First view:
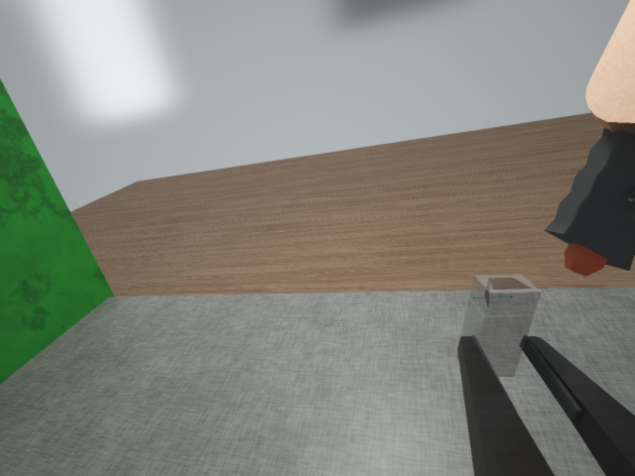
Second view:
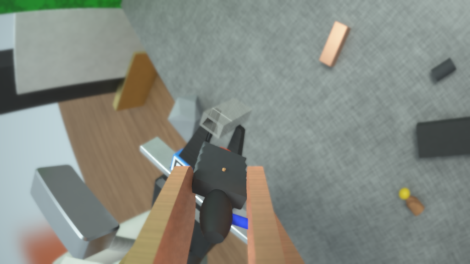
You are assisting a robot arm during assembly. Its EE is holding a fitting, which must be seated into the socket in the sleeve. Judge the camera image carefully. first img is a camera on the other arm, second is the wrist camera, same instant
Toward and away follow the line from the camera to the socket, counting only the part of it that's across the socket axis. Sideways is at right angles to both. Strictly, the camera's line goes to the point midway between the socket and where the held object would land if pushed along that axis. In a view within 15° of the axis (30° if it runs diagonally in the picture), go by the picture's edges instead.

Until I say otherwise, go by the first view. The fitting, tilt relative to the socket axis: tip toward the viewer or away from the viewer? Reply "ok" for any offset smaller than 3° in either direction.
Toward
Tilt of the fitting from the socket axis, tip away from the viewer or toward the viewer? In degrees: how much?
Toward, 30.5°
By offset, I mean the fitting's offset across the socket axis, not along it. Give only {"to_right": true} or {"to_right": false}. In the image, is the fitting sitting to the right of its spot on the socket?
{"to_right": true}
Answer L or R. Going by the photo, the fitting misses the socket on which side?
R
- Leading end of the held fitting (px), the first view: [573, 271]
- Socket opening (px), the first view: [506, 283]
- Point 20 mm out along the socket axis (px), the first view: [526, 210]
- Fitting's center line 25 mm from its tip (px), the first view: [628, 178]
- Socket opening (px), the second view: [211, 125]
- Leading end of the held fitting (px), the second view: [223, 150]
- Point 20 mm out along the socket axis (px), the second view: [183, 139]
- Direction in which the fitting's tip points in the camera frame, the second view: [0.00, -0.34, 0.94]
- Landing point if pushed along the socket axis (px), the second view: [229, 145]
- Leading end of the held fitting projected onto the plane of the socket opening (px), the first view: [567, 289]
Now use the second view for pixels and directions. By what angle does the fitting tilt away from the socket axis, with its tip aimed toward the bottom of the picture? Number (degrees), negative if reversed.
-15.5
